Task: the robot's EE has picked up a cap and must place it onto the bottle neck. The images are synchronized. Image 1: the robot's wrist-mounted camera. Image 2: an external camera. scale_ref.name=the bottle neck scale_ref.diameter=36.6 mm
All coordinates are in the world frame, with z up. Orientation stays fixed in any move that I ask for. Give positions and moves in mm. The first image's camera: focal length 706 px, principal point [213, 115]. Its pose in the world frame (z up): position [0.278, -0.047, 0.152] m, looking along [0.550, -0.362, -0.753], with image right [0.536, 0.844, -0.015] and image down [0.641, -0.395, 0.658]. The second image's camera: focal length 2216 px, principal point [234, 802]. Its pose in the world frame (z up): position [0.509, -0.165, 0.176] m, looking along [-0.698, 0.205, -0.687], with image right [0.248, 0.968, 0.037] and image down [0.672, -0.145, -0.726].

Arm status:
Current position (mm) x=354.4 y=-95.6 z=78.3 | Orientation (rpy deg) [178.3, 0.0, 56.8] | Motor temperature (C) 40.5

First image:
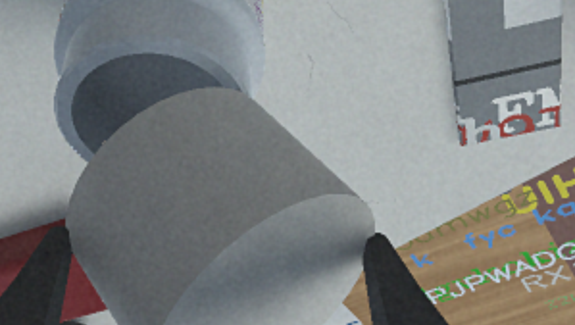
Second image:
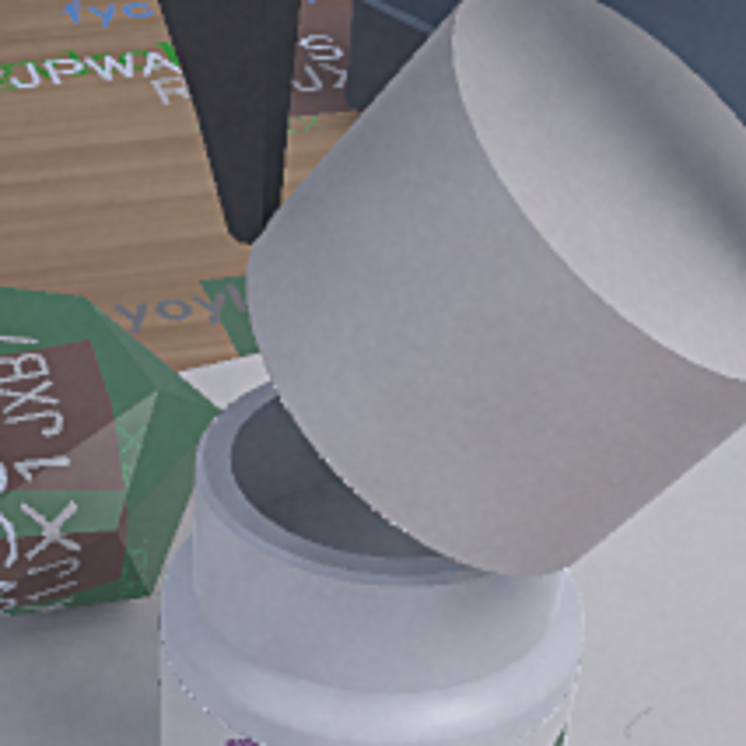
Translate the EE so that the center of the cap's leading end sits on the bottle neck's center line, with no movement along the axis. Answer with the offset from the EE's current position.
x=-6.2 y=-1.3 z=0.0
